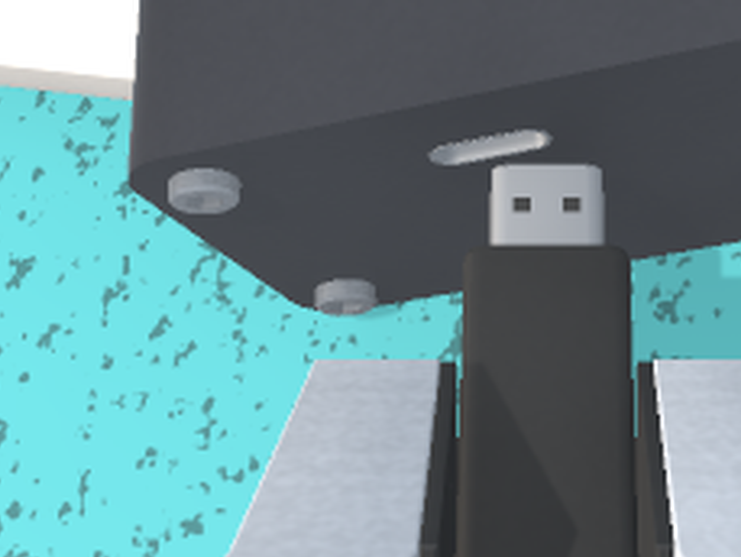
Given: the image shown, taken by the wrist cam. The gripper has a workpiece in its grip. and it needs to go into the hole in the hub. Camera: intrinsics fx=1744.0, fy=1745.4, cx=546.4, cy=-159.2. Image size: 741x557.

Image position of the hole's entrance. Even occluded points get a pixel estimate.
(490, 147)
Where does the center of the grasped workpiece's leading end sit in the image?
(546, 169)
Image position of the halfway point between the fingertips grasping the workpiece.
(546, 504)
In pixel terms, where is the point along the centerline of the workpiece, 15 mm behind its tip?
(546, 369)
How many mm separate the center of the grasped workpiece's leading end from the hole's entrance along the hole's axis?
1.7 mm
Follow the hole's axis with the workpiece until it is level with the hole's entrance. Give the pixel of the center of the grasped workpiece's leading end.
(545, 148)
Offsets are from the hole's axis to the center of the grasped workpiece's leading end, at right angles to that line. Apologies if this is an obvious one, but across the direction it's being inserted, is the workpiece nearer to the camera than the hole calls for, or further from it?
further
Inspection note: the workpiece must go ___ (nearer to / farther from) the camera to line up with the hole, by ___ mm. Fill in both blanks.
Nearer to, 1.0 mm
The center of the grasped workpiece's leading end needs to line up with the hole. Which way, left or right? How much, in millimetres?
4.1 mm left
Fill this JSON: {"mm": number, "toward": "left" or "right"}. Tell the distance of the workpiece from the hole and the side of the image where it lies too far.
{"mm": 4.1, "toward": "right"}
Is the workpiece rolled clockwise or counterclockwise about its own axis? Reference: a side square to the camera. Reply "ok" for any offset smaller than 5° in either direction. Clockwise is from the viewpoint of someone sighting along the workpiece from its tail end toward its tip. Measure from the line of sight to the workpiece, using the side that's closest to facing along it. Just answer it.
ok
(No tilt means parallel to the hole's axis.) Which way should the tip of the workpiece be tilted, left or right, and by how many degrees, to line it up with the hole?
Left, 4 degrees
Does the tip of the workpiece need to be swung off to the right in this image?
No.
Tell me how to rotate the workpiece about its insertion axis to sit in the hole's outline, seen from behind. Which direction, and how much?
Counterclockwise, 18 degrees
